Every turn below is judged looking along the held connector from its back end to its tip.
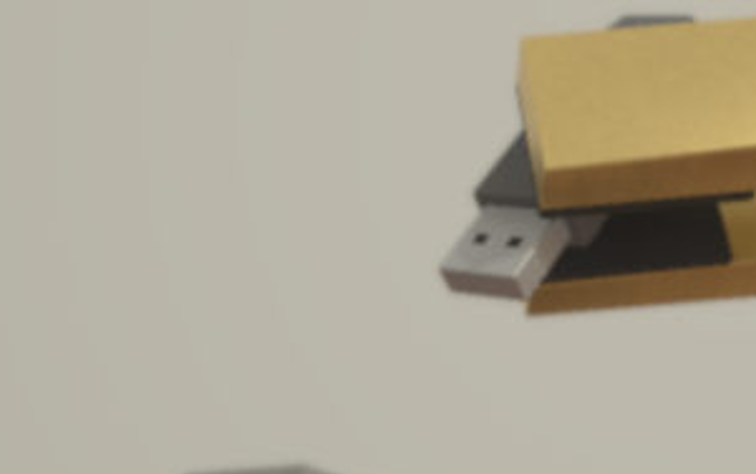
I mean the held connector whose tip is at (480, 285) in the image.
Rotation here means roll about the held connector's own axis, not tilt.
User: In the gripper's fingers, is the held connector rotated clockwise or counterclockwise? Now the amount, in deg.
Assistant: clockwise, 30 degrees
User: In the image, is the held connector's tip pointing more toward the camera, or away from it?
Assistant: toward
